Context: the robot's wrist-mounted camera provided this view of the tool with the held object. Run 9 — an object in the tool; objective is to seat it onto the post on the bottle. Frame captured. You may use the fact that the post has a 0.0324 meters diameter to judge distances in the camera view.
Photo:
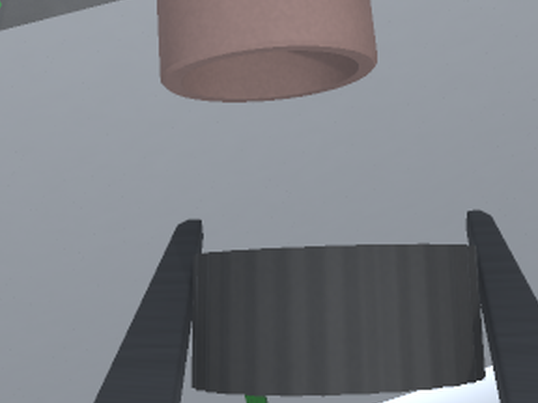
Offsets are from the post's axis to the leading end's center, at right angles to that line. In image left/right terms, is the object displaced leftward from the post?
No

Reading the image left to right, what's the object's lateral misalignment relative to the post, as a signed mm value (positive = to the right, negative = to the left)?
+6.9 mm

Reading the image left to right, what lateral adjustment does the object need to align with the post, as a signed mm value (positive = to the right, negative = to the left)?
-6.9 mm

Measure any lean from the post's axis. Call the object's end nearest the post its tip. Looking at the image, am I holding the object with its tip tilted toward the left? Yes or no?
No

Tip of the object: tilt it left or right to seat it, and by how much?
Left by 4°

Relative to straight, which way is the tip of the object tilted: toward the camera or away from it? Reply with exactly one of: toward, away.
toward

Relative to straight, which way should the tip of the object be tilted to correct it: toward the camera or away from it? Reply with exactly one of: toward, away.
away

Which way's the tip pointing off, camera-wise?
Toward the camera.
